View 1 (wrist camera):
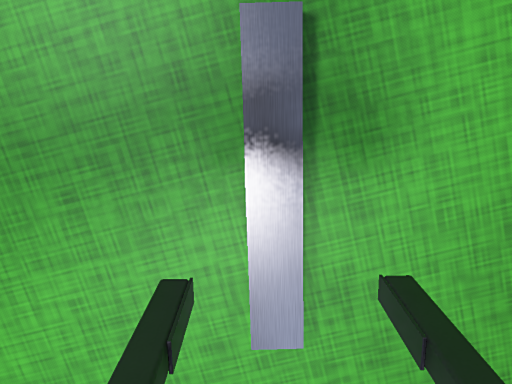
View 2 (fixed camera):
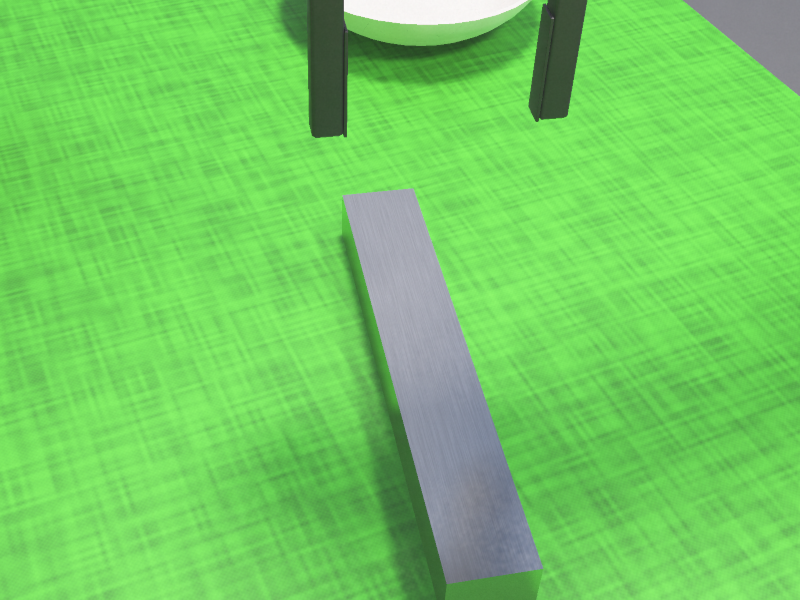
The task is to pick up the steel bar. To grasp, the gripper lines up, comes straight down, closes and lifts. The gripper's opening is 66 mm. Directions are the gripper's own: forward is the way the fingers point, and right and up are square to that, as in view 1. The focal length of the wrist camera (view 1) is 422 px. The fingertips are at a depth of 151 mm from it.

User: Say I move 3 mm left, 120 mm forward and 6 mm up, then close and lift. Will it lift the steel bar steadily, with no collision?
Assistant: Yes.

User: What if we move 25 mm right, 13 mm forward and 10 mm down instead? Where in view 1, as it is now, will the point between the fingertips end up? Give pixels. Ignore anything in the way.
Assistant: [347, 297]

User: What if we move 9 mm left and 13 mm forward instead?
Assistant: [260, 273]

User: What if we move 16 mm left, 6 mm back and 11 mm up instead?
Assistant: [239, 266]
